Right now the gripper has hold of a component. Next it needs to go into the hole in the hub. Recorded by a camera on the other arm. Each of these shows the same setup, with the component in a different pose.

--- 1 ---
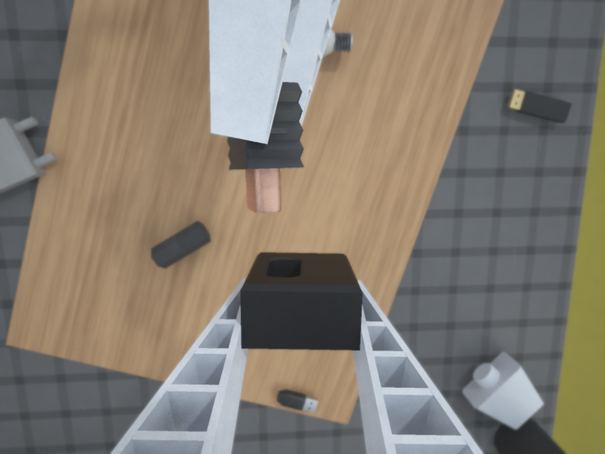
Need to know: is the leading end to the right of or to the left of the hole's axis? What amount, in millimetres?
7.8 mm left
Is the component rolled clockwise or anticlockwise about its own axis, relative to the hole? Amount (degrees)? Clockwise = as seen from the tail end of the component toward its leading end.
18 degrees anticlockwise
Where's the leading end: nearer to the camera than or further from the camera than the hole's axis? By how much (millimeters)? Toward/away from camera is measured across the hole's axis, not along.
0.8 mm further
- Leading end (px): (263, 209)
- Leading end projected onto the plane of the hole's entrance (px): (263, 265)

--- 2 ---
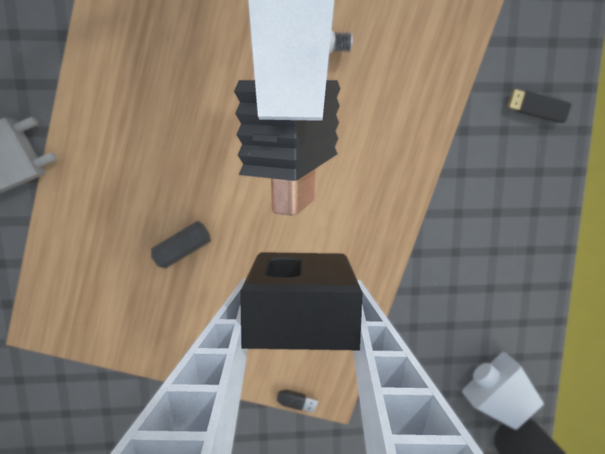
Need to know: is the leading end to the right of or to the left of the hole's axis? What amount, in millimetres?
3.5 mm right
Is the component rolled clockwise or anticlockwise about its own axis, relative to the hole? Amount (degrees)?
20 degrees clockwise
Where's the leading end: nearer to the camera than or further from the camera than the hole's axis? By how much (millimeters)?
6.6 mm nearer
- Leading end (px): (294, 205)
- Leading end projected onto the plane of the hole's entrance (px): (293, 271)

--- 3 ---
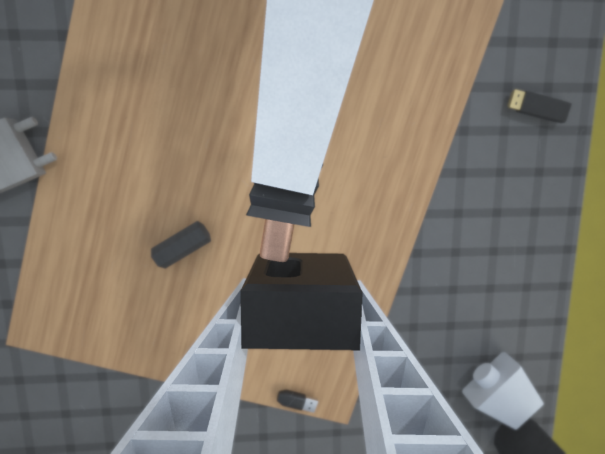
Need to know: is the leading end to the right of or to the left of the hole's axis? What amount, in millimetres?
3.2 mm left
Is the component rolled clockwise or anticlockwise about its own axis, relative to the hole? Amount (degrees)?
0 degrees
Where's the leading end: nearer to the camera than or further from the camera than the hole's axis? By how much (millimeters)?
13.0 mm nearer
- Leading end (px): (275, 251)
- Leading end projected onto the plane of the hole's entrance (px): (275, 277)

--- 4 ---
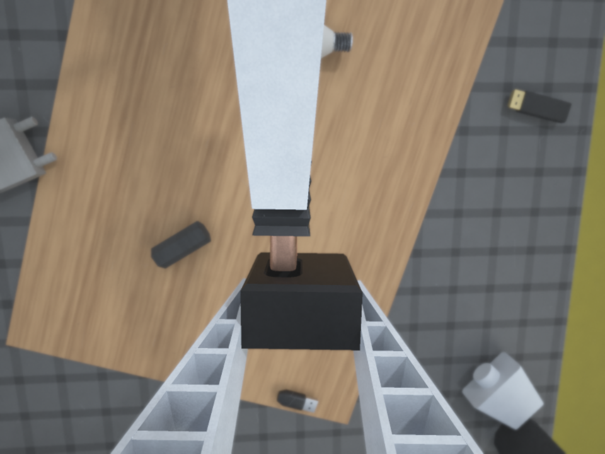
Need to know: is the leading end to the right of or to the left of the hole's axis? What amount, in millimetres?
0.0 mm
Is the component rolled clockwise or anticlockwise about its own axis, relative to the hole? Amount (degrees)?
0 degrees
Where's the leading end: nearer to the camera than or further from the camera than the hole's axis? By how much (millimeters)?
0.0 mm
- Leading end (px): (284, 262)
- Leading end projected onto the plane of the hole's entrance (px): (284, 266)

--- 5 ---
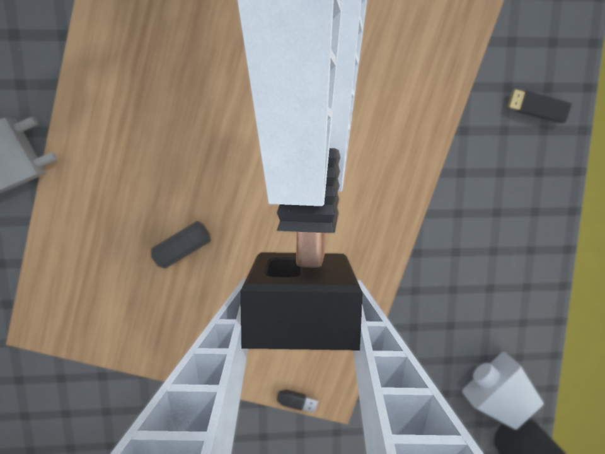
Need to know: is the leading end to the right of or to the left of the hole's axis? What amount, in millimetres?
10.4 mm right
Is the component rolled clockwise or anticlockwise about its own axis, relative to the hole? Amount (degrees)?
7 degrees clockwise
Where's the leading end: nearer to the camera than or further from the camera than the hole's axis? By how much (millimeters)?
0.1 mm further
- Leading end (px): (311, 259)
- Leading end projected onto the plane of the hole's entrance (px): (311, 266)

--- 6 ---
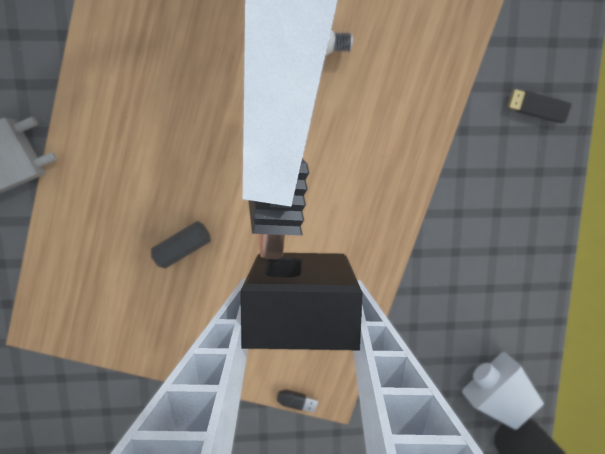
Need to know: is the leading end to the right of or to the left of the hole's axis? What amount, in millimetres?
5.9 mm left
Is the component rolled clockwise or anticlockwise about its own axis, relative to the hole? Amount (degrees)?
10 degrees anticlockwise
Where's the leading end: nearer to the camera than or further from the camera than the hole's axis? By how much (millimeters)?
19.5 mm further
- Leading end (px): (269, 249)
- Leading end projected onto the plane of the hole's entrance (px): (269, 253)

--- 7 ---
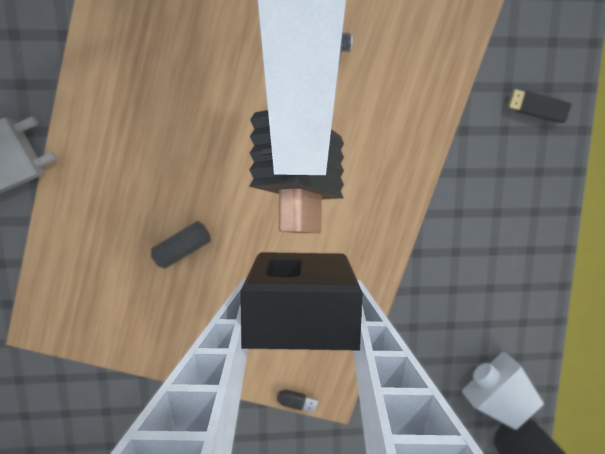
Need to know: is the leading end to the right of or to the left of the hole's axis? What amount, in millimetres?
6.3 mm right
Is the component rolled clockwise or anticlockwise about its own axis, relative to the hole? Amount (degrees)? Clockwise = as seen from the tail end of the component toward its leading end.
27 degrees clockwise
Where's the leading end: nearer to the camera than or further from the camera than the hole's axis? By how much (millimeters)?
1.8 mm further
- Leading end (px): (300, 232)
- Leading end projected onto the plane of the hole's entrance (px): (300, 265)

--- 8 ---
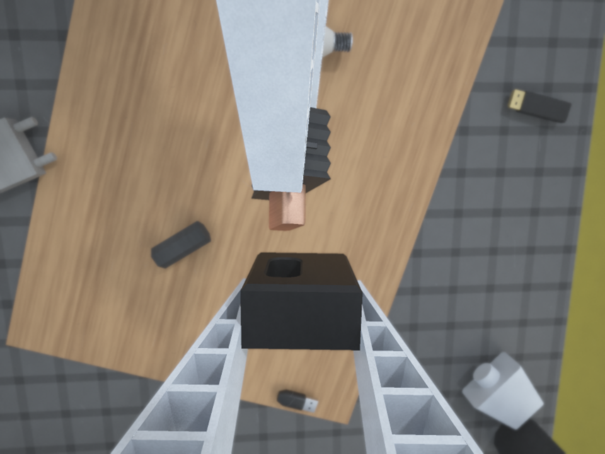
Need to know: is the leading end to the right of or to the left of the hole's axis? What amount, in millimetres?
0.7 mm right
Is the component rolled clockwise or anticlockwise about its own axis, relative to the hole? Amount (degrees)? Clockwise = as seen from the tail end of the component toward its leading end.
21 degrees anticlockwise
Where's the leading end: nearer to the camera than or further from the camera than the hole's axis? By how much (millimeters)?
6.4 mm further
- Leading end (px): (286, 227)
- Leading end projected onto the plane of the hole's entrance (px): (285, 261)
